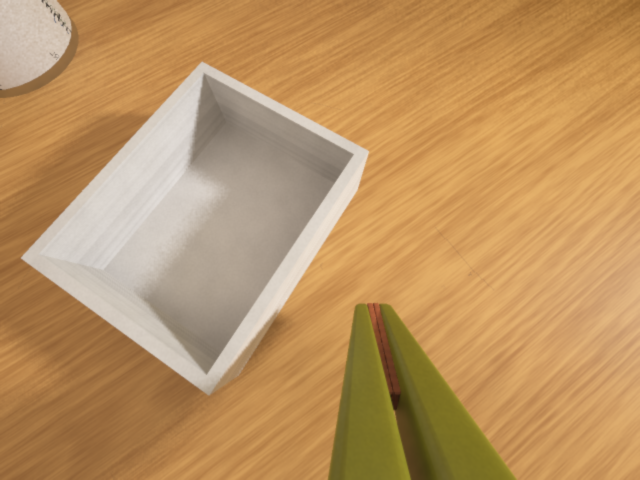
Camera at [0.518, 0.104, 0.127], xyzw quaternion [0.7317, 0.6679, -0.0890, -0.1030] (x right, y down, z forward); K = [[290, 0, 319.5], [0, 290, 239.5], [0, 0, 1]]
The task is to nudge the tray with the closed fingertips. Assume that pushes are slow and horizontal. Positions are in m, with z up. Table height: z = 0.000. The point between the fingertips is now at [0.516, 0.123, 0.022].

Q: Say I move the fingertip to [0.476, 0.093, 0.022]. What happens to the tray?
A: It slides, and turns counterclockwise by about 10° (seen from above).

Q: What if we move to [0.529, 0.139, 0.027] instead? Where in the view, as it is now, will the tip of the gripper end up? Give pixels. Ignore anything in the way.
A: [429, 347]

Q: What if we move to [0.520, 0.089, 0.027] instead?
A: [274, 331]
